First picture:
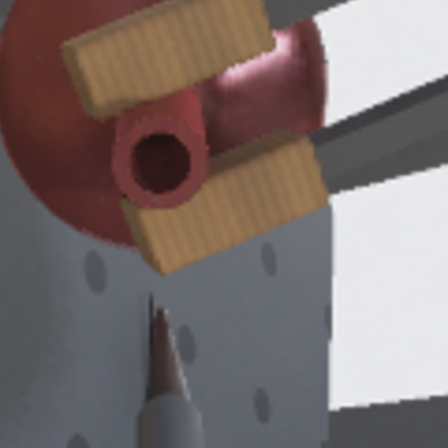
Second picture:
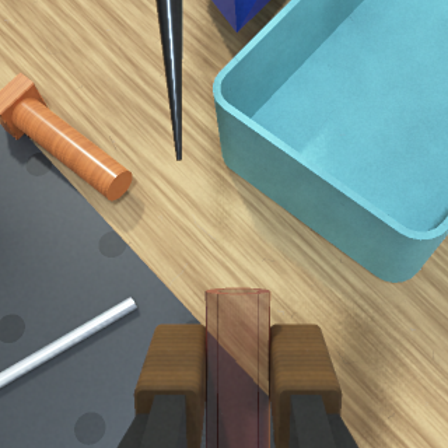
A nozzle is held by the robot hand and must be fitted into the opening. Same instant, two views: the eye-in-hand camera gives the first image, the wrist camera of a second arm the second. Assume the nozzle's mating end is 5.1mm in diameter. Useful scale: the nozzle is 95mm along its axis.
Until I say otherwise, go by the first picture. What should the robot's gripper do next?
Tilt the nozzle's back end 3° toward the top of the picture, pivoting on its tip. Move the nozzle 11.7 mm toward the top of the picture. Then guide it straight in.
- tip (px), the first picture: (160, 311)
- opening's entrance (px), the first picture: (160, 163)
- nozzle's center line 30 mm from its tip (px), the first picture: (168, 420)
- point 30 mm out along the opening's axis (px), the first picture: (159, 223)
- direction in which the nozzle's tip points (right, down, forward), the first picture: [-0.04, -0.38, 0.92]
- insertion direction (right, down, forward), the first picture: [-0.01, -0.34, 0.94]
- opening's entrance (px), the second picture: (237, 290)
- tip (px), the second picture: (179, 160)
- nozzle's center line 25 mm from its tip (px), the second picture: (170, 23)
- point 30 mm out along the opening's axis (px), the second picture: (237, 125)
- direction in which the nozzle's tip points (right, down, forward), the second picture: [0.06, 1.00, 0.07]
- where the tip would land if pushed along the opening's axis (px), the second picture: (179, 288)
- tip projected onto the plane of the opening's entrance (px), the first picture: (161, 254)
